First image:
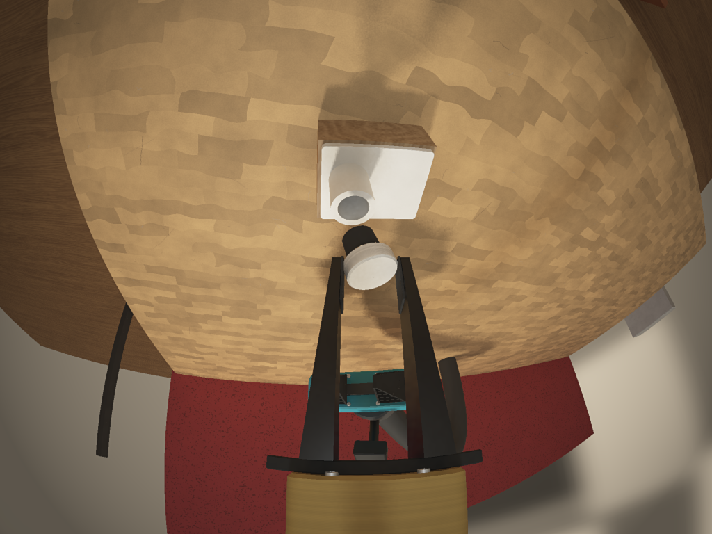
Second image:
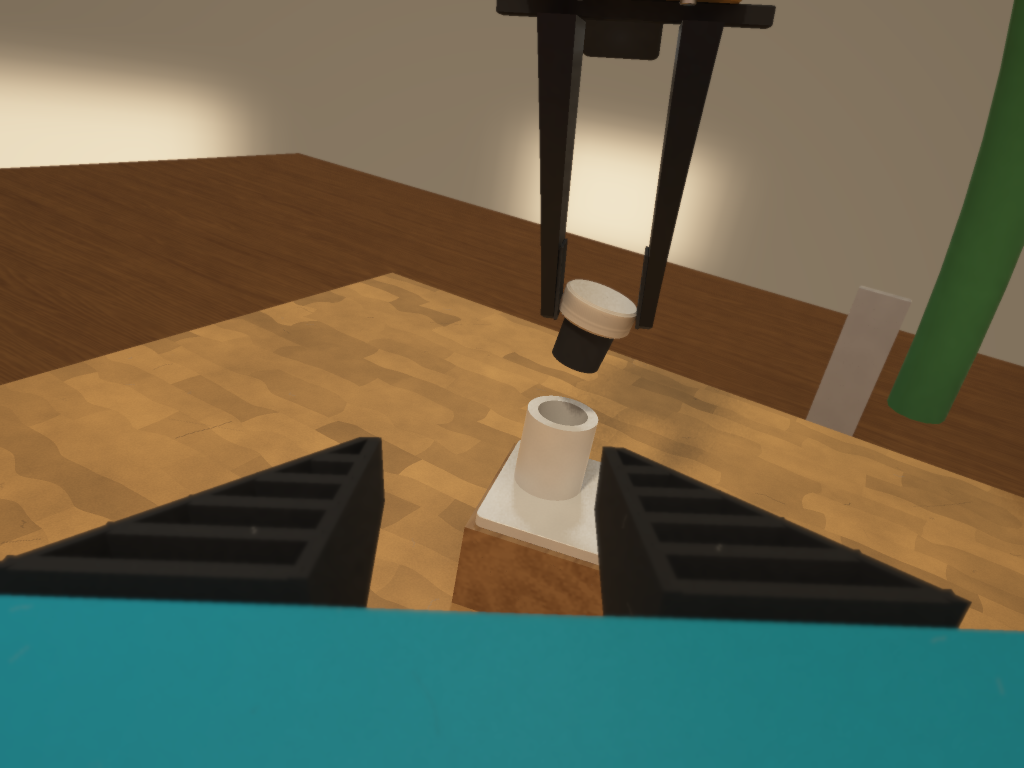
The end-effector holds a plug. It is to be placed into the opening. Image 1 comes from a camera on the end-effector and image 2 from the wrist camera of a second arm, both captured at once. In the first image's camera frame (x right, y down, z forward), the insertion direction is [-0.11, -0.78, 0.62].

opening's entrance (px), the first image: (353, 208)
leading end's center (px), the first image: (358, 237)
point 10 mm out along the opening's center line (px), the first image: (355, 218)
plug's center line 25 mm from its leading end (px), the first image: (371, 269)
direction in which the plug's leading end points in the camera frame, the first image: [-0.29, -0.75, 0.59]
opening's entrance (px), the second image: (563, 412)
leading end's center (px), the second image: (575, 359)
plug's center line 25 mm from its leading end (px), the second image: (599, 304)
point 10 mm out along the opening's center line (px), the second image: (567, 391)
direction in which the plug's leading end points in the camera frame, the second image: [-0.34, 0.83, 0.45]
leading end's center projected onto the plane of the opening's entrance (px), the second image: (562, 414)
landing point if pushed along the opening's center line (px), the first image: (353, 210)

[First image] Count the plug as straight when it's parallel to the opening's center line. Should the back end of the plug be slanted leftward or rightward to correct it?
It should be slanted leftward.

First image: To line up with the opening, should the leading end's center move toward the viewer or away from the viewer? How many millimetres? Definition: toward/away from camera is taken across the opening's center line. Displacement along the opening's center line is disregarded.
toward, 2 mm

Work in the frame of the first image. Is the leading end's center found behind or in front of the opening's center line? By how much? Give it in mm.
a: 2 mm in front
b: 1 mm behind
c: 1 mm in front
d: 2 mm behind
d

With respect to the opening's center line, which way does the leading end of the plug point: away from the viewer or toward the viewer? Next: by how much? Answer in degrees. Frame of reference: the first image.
toward, 1°
